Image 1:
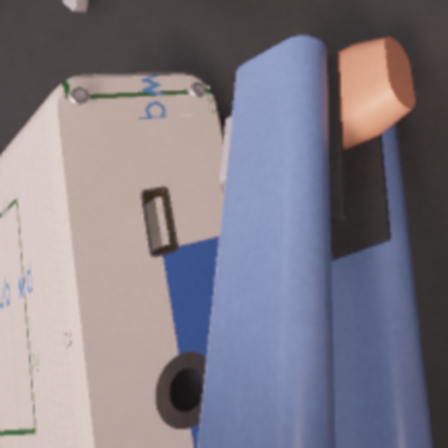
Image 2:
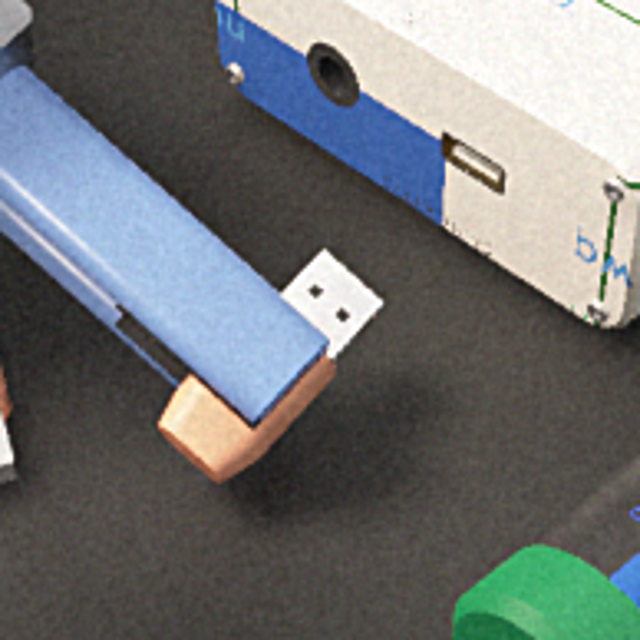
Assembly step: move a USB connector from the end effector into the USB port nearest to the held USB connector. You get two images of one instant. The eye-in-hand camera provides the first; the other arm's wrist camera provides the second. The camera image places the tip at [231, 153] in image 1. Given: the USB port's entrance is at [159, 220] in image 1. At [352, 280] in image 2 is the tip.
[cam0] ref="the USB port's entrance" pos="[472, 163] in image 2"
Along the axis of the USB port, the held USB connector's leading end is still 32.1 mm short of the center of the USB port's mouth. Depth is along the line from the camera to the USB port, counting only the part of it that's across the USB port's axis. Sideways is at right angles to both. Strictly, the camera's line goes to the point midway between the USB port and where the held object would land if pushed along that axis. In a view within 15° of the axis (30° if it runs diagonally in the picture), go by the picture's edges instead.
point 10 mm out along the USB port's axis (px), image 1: [181, 208]
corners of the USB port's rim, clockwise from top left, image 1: [143, 192], [165, 188], [176, 249], [152, 254]
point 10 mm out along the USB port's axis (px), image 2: [431, 194]
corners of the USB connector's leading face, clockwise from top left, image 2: [324, 249], [384, 302], [380, 310], [320, 257]
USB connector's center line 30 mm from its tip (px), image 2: [215, 426]
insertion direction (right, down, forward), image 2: [0.65, -0.51, 0.57]
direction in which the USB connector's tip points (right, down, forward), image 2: [0.63, -0.69, 0.36]
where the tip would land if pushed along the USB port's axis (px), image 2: [491, 173]
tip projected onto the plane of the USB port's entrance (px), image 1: [155, 201]
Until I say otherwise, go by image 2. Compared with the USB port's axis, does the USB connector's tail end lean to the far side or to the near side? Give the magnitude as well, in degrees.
far side, 13 degrees
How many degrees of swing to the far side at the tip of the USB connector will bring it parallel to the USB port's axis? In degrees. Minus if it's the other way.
13
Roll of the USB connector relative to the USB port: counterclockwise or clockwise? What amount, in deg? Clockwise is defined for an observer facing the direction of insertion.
clockwise, 24 degrees
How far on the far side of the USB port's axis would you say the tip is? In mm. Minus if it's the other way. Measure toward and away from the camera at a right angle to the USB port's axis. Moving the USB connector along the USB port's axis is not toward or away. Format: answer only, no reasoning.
-2
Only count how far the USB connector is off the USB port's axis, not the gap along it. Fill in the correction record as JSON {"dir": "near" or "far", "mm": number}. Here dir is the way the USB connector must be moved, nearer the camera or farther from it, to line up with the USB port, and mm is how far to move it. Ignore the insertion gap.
{"dir": "far", "mm": 2}
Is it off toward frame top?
No
